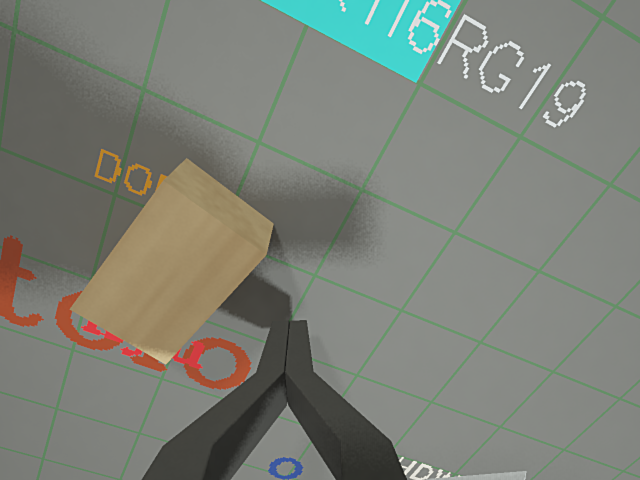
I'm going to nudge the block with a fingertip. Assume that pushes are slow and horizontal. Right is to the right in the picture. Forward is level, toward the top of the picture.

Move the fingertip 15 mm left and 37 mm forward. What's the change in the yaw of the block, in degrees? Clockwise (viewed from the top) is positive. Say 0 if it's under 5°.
-37

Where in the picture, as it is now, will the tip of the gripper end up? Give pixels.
[223, 215]

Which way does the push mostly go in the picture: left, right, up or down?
up

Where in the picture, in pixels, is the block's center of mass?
[175, 264]

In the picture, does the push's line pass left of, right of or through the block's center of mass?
Right of it

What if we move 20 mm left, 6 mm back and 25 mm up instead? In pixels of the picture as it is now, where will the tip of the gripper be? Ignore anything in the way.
[198, 426]
